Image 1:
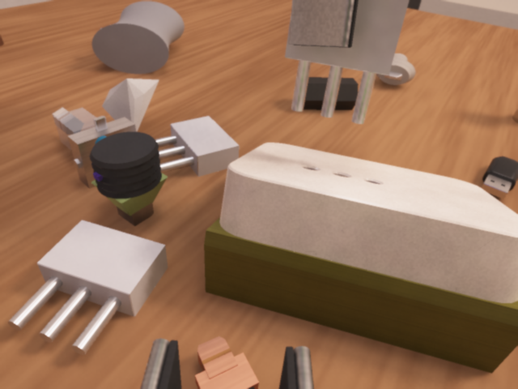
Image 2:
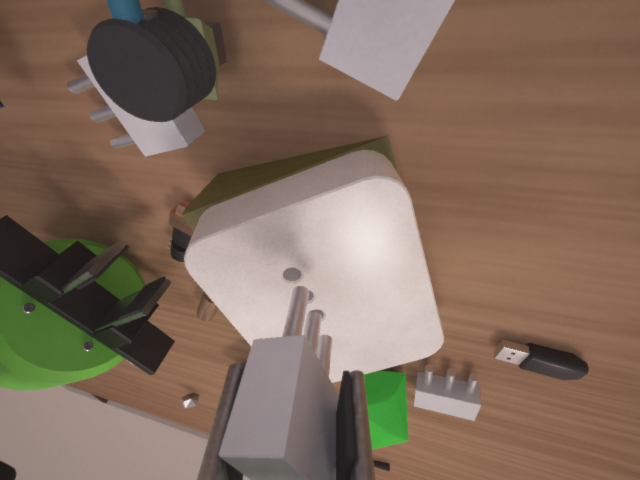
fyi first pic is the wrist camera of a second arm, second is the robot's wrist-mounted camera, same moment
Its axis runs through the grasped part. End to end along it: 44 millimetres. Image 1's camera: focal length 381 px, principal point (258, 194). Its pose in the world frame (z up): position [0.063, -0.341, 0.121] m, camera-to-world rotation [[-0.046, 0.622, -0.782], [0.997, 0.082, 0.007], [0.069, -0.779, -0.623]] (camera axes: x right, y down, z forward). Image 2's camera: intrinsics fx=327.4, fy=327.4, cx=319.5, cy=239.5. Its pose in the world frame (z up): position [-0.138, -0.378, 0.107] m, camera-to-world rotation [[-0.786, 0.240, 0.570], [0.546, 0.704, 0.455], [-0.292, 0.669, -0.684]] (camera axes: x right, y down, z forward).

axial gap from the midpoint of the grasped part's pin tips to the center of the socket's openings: 20.0 mm

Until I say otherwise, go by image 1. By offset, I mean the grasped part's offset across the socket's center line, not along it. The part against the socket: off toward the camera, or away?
away

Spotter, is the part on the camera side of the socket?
No
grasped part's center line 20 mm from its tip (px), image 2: (304, 378)
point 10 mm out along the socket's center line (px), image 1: (347, 148)

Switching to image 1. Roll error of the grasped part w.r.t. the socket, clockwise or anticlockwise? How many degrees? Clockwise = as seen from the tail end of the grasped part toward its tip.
3° clockwise
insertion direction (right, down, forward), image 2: [-0.07, -0.59, 0.80]
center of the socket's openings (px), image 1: (341, 174)

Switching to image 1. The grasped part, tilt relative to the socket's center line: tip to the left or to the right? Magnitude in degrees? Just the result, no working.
0°
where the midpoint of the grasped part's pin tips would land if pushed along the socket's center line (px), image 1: (316, 165)

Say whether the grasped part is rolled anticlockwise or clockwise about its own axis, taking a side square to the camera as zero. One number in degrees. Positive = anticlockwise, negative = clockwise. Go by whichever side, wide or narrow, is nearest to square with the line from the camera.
-6
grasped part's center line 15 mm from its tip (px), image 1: (334, 76)
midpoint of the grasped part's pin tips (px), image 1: (326, 115)
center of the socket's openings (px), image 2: (304, 297)
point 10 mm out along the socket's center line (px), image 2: (305, 317)

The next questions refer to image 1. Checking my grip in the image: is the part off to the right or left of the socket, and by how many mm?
Left, 10.3 mm
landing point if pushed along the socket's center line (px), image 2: (311, 273)

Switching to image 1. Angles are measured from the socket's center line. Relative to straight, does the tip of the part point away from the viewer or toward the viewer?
away
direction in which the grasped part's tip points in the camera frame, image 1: [-0.12, 0.88, 0.46]

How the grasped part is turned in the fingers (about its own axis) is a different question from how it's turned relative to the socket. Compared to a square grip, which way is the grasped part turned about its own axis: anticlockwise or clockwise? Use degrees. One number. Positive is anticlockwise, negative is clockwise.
21
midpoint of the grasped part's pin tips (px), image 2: (314, 316)
